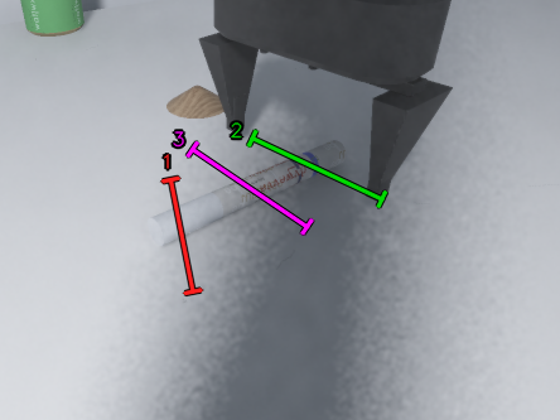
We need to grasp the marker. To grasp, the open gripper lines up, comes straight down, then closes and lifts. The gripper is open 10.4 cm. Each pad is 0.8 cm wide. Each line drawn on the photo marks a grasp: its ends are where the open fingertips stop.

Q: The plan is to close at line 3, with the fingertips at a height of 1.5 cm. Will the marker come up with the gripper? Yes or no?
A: No
